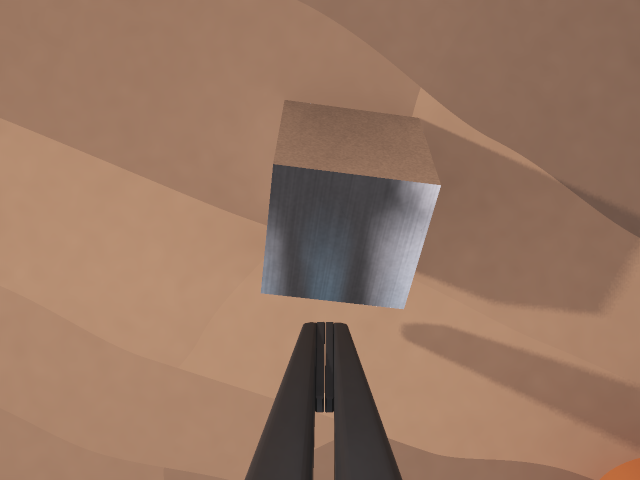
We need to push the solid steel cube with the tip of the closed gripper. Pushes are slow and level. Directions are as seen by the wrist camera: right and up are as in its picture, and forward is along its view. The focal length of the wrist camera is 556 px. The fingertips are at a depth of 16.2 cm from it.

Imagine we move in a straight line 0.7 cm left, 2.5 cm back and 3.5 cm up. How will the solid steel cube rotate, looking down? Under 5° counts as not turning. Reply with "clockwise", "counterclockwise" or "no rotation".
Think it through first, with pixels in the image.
The push goes from (325, 328) to (298, 201).
In the image, it goes mostly up.
The center of mass is at (342, 202).
The push's line passes left of the center of mass.
Pushing up, left of the center of mass, turns it clockwise.
Answer: clockwise
